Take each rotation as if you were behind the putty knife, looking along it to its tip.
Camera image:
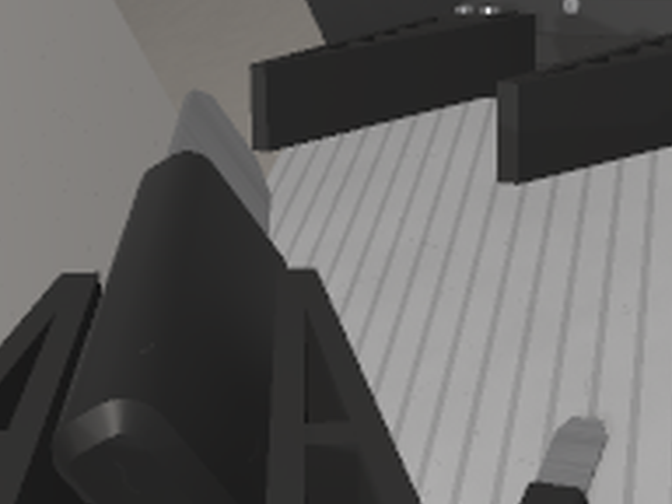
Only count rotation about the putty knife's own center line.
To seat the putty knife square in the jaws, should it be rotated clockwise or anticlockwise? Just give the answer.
Clockwise
